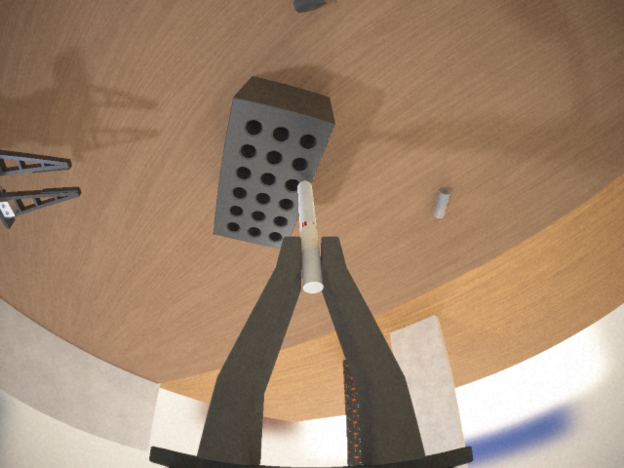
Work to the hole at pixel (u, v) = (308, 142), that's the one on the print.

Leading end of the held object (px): x=304, y=186
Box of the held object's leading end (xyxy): [298, 180, 311, 191]
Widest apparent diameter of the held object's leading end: 13 px
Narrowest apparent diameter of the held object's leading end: 10 px
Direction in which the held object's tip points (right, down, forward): [-0.06, -0.71, 0.70]
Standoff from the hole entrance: 5 mm
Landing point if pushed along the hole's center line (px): x=304, y=181
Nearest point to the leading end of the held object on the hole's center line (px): x=308, y=146

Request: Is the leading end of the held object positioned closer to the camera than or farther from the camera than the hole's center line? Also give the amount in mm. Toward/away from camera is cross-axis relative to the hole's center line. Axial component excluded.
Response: Farther, 26 mm

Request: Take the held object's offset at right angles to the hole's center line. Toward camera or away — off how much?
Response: 26 mm away from the camera.

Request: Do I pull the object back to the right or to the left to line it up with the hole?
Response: right

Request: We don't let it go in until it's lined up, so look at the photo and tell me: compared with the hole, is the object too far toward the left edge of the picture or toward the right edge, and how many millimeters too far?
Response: Toward the left edge, 1 mm

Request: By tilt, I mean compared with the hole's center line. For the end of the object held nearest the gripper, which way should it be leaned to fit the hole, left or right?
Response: left
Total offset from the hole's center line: 27 mm
